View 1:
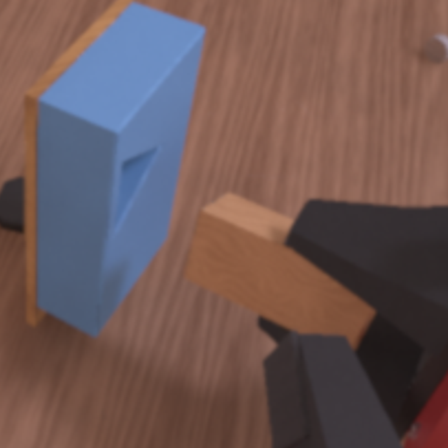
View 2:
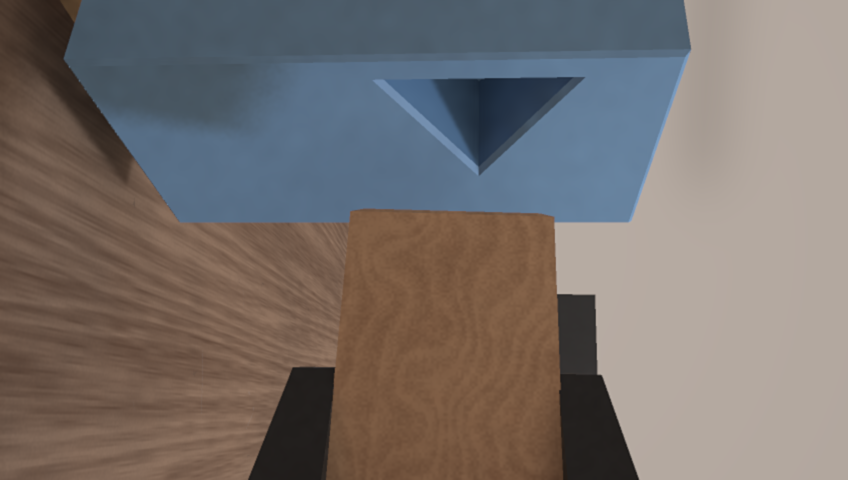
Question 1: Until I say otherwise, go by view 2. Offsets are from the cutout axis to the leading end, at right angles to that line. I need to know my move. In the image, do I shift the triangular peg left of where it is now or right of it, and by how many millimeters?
Right of it, 4.4 mm

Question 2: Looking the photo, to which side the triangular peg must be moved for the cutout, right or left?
Right

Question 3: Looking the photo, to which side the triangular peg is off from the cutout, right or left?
Left

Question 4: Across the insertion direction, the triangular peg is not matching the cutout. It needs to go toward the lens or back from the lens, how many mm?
Back from the lens, 1.0 mm.

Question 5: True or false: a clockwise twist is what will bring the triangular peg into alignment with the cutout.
False
